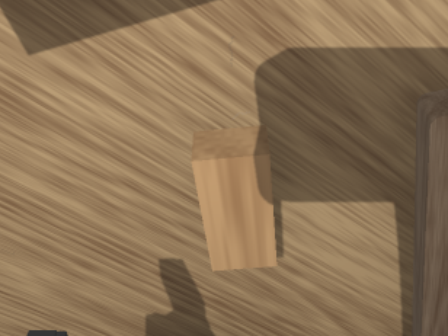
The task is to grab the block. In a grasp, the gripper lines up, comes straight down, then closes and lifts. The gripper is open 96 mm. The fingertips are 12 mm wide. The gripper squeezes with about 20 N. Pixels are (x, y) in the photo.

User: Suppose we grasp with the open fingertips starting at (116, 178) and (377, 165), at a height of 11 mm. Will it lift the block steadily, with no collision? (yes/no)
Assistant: yes
